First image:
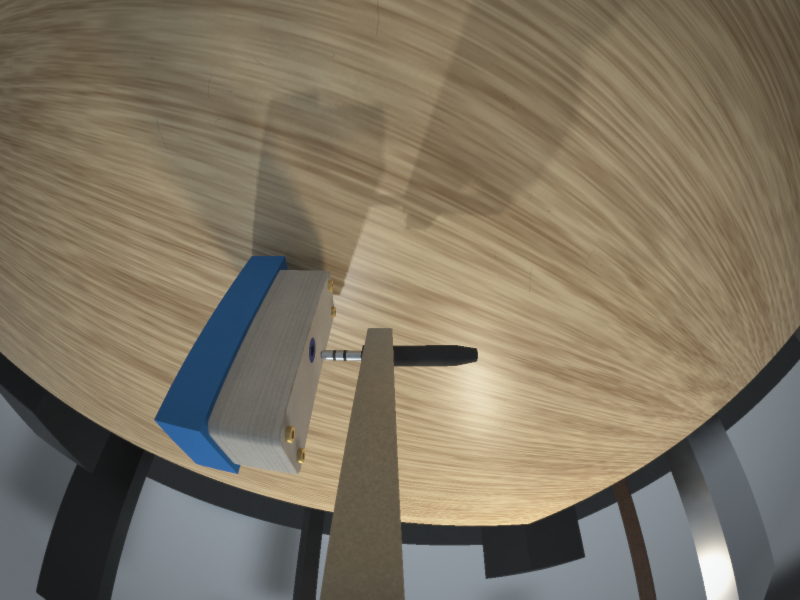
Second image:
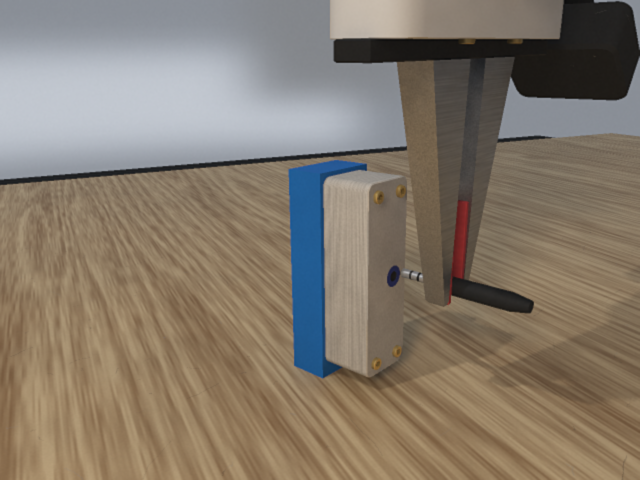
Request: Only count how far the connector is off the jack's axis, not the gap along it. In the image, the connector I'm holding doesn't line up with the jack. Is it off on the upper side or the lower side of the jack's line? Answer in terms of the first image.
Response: lower
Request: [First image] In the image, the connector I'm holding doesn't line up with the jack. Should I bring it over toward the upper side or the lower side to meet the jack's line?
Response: upper
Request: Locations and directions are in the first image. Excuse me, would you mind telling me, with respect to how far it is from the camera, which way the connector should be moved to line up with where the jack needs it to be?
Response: Farther from the camera
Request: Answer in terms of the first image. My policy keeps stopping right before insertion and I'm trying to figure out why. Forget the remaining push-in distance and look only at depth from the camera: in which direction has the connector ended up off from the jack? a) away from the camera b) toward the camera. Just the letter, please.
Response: b
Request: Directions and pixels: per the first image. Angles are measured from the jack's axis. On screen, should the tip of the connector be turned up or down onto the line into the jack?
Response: up
